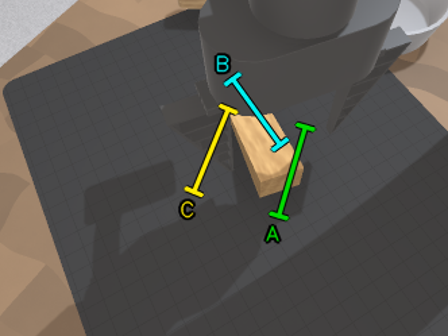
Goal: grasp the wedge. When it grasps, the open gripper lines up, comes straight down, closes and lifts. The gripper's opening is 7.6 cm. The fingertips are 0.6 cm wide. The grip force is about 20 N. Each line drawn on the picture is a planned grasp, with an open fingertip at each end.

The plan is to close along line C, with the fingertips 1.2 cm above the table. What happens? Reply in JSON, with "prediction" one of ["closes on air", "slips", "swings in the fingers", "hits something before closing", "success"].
{"prediction": "closes on air"}
